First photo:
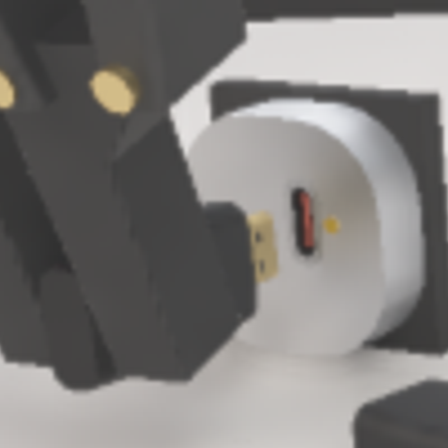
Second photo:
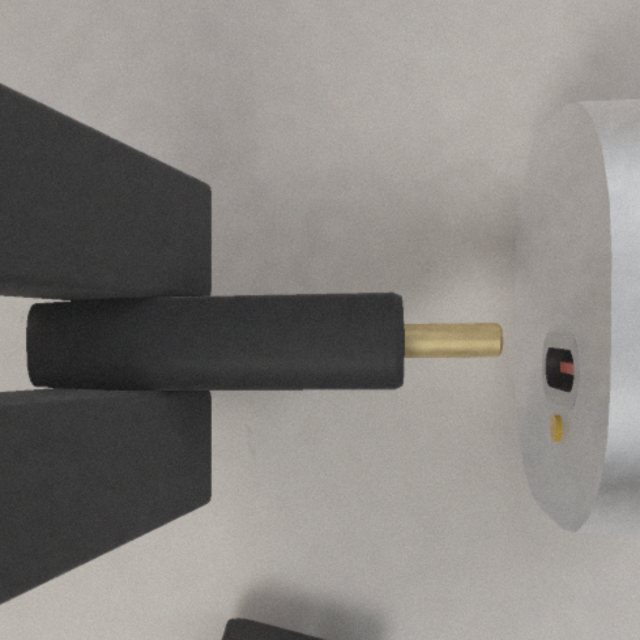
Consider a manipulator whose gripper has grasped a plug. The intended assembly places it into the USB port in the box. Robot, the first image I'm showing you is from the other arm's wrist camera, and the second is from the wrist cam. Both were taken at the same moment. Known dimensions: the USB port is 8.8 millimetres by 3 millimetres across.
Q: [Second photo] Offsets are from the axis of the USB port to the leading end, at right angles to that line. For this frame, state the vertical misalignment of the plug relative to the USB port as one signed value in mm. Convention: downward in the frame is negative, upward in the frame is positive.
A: +2 mm
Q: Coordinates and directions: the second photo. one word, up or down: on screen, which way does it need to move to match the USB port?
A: down
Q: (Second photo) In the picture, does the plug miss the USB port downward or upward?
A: It misses upward in the picture.
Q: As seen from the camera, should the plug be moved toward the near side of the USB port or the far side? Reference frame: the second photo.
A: near
